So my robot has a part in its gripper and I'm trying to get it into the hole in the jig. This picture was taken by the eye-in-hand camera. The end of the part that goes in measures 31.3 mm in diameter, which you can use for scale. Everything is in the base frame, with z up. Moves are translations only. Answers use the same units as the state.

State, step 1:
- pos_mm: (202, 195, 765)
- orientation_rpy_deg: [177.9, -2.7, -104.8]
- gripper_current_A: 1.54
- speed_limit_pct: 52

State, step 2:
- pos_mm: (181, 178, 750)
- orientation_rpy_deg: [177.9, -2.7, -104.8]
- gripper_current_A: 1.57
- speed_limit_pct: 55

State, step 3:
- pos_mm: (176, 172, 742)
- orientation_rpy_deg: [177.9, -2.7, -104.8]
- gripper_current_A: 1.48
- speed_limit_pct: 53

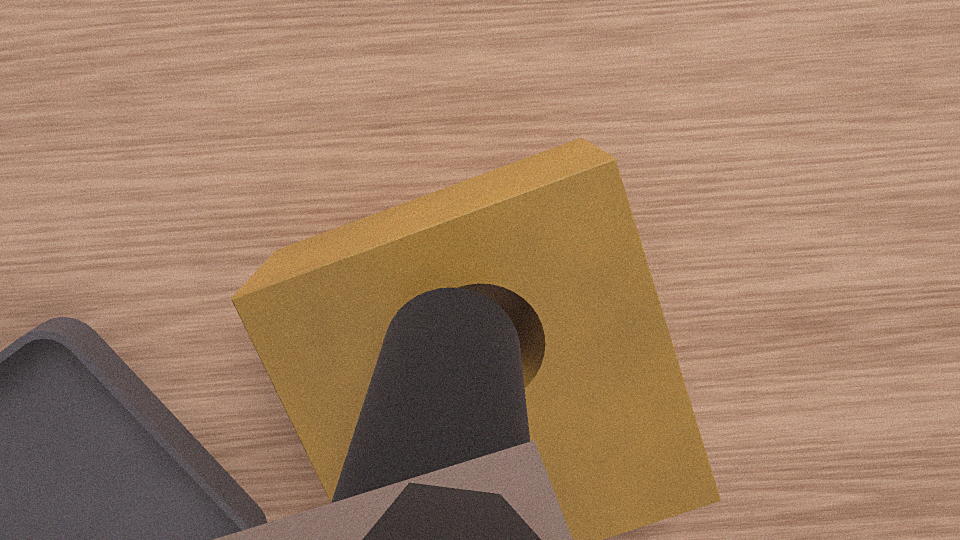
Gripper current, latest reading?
1.48 A
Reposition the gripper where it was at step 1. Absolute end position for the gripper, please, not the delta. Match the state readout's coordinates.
(202, 195, 765)
